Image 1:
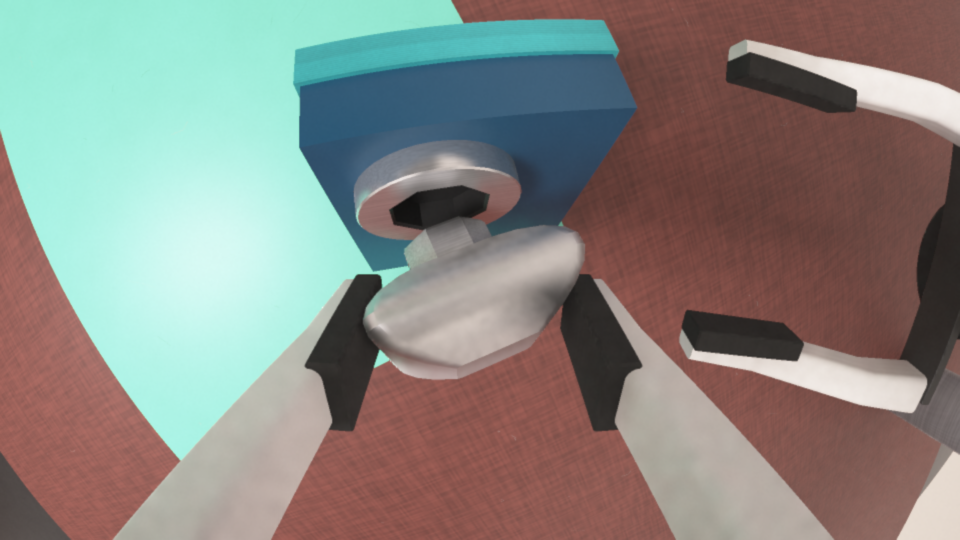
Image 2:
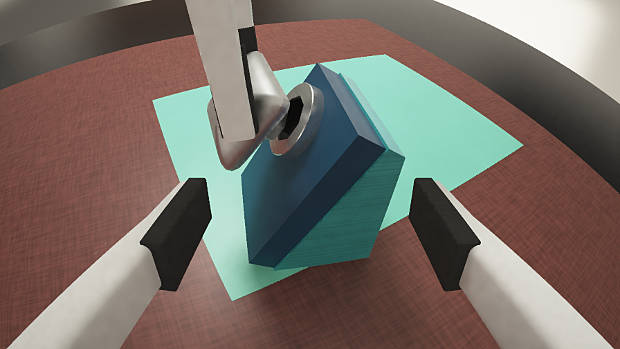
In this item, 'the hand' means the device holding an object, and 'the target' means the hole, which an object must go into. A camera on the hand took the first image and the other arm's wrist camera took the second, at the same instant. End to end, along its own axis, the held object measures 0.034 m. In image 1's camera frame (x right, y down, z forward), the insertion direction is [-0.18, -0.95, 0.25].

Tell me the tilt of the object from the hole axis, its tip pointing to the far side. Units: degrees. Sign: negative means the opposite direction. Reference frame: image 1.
7
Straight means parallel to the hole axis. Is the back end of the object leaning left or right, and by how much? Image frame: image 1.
Right, 13°
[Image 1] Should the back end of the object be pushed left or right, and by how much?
Left, 13°
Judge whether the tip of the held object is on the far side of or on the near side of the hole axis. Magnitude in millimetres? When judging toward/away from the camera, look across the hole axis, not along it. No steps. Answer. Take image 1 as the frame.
Far side, 5.6 mm
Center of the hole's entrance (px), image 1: (439, 209)
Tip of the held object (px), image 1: (443, 241)
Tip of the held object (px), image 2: (273, 121)
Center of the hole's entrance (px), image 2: (289, 118)
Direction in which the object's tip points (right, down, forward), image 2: [0.66, 0.22, 0.71]
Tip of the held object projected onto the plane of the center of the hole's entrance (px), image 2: (283, 125)
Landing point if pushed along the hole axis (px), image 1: (439, 218)
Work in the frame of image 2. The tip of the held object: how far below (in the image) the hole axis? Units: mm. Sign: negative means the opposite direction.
5.0
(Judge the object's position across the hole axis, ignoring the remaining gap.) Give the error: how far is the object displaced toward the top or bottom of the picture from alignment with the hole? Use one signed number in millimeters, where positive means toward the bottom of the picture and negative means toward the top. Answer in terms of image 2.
+5.0 mm
